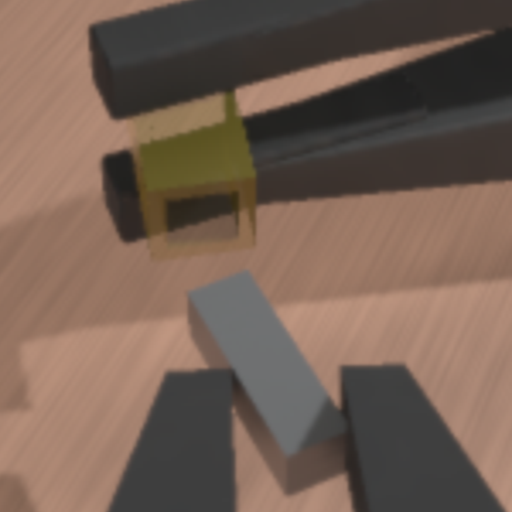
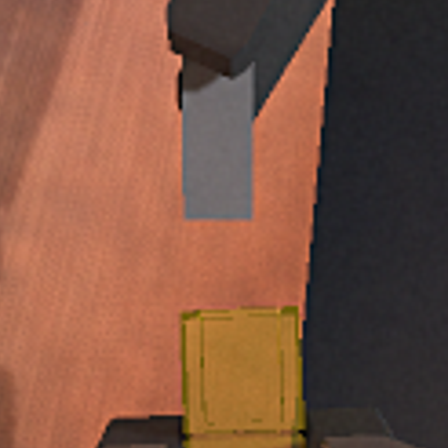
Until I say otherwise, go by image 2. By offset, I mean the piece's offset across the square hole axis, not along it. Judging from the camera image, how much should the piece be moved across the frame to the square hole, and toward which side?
1.8 mm toward the right
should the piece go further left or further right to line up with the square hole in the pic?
further right
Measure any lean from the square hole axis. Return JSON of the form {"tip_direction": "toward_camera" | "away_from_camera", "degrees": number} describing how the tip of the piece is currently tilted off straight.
{"tip_direction": "away_from_camera", "degrees": 16}
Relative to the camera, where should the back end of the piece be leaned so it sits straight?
Away from the camera
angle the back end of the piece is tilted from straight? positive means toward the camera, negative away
+16°
